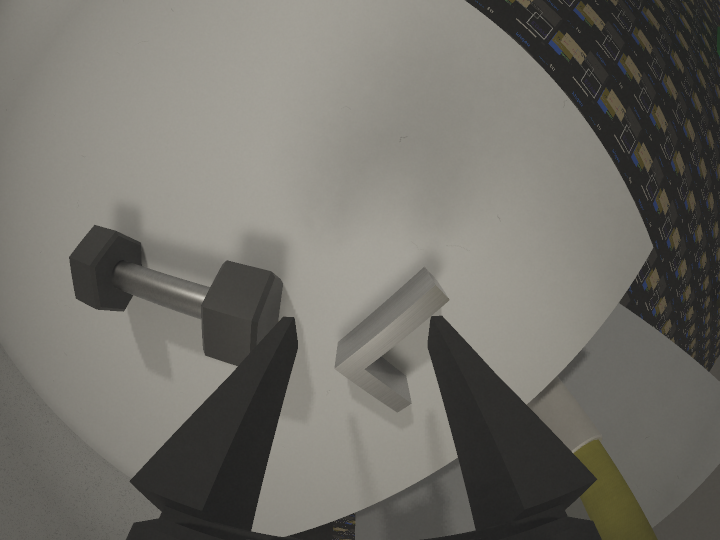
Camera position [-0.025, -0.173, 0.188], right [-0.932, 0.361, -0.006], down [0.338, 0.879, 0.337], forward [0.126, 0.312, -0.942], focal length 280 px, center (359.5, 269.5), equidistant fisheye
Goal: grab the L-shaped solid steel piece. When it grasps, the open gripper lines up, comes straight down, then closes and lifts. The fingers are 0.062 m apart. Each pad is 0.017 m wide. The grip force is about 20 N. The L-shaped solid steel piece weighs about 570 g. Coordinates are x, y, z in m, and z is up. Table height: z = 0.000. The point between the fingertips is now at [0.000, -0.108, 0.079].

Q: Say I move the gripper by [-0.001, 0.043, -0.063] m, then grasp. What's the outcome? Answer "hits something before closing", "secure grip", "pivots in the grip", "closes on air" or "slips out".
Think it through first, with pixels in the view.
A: Open fingertips: [342, 331] and [426, 330]
Their height above the table: 0.016 m
Way in: clear.
The fingers overlap it by 0.018 m from their tips.
Width at the pads: 0.040 m
Once gripped, the pads press on it head-on.
Weight: about 570 g
Center of mass: [384, 346], 0.013 m horizontally from the middle of where it's gripped
The pads can hold that.
Answer: secure grip
